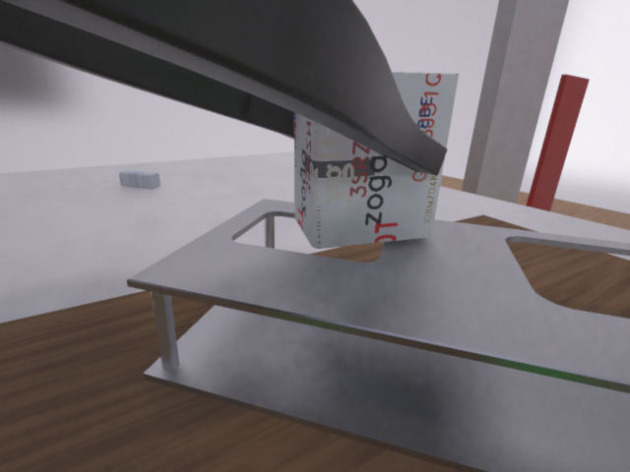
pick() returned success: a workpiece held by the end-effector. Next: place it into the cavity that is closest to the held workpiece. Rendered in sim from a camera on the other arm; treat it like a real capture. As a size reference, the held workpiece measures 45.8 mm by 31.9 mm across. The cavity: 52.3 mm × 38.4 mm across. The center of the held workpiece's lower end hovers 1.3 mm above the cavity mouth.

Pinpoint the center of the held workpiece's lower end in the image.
(359, 226)
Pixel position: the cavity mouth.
(313, 232)
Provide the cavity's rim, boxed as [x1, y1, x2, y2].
[225, 210, 389, 264]
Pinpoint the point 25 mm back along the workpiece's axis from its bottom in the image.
(364, 161)
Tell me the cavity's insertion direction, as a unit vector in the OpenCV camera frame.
[-0.04, 0.93, 0.37]
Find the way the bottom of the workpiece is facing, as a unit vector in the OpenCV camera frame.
[-0.02, 0.91, 0.40]
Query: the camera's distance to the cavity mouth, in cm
13.1 cm
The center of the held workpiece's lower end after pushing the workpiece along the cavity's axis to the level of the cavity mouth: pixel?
(359, 229)
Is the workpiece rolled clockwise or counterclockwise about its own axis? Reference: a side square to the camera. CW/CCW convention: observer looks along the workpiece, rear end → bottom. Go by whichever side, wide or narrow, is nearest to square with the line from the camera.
counterclockwise
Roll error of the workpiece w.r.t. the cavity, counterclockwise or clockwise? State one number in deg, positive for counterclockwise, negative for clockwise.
32
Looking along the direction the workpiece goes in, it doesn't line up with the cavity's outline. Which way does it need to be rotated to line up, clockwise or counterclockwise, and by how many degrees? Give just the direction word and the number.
clockwise 32
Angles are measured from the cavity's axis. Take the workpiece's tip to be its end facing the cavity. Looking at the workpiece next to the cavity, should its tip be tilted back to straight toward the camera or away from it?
Its tip should be tilted back toward the camera.
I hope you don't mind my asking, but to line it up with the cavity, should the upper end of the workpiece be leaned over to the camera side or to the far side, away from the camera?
Far side
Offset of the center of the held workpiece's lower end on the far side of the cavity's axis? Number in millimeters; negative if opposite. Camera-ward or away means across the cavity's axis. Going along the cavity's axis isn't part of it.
6.5
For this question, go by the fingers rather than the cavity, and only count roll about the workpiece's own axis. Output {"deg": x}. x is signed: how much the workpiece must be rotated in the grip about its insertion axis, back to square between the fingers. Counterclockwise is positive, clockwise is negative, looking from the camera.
{"deg": 27}
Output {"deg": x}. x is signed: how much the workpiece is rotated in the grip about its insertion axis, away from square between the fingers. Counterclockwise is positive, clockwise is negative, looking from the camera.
{"deg": -27}
